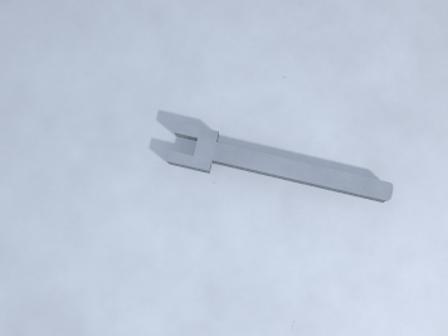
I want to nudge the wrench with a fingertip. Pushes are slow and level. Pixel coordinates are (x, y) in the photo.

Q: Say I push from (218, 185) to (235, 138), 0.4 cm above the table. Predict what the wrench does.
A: It slides, and turns clockwise by about 20° (seen from above).
